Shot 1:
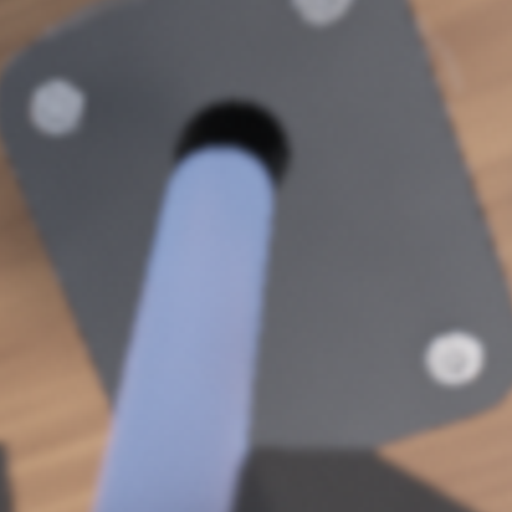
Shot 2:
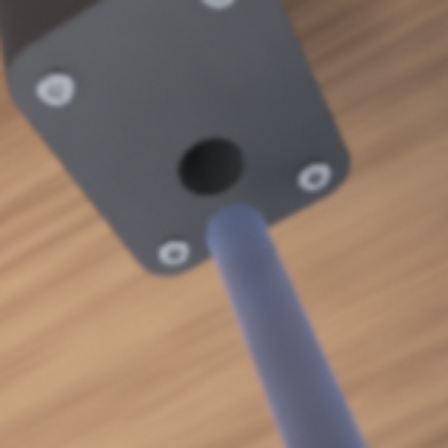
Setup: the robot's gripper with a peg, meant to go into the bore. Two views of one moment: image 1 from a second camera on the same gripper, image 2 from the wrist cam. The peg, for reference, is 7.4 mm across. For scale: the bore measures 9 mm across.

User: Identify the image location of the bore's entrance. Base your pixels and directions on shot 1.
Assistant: (232, 156)

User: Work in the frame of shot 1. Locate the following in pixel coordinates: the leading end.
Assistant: (219, 198)

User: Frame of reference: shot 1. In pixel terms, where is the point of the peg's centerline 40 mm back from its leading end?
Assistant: (174, 459)

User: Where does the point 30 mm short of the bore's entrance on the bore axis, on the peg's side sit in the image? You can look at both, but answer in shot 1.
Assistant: (203, 232)

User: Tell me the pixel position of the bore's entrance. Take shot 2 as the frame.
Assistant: (211, 167)

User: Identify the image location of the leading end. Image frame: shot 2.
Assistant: (235, 232)

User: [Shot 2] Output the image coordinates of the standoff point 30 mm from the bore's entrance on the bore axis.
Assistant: (267, 326)

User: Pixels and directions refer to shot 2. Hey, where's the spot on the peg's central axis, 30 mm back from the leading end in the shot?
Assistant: (296, 377)

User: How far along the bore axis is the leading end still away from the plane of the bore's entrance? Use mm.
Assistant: 14.0 mm

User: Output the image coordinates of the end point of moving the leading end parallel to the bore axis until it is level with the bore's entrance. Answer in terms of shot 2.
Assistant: (211, 162)

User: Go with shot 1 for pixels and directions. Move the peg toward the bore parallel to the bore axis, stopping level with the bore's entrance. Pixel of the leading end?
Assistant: (231, 166)

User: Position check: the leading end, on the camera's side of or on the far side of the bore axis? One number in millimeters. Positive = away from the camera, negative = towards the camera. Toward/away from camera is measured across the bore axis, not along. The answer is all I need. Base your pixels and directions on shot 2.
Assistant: -0.7

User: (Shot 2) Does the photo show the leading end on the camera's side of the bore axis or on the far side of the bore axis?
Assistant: camera's side

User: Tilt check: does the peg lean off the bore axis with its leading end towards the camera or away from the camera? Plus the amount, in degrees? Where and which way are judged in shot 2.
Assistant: away, 10°
